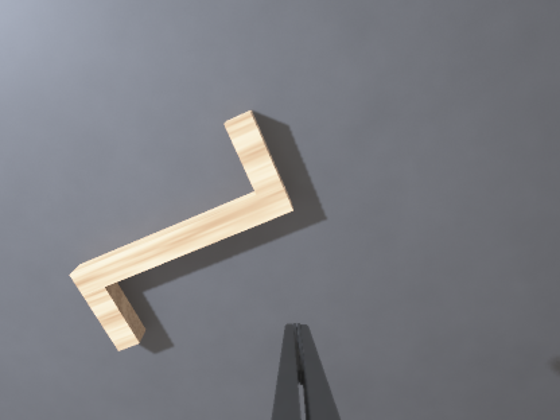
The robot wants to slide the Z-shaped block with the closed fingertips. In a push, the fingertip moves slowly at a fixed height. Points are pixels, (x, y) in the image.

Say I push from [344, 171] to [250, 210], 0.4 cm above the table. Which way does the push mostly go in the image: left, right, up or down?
left

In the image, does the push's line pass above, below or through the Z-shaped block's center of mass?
Through it

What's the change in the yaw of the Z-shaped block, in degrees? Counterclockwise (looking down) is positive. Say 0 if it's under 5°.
0
